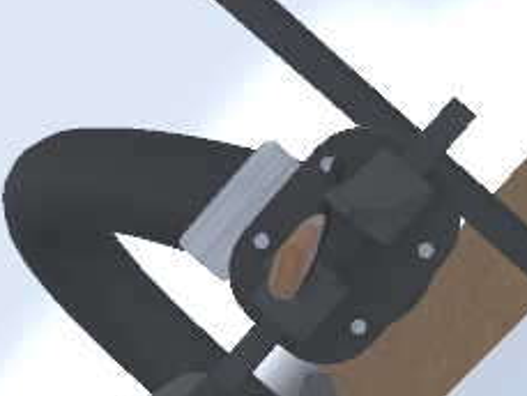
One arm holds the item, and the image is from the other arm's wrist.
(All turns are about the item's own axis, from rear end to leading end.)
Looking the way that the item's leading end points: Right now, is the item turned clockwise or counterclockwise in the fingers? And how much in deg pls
Clockwise, 25.1°
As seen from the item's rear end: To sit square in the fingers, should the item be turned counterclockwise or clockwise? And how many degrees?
Counterclockwise, 25.1°
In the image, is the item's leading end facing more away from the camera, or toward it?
Toward
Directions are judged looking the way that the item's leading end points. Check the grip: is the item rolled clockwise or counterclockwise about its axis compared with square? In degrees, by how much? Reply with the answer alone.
Clockwise, 25.1°
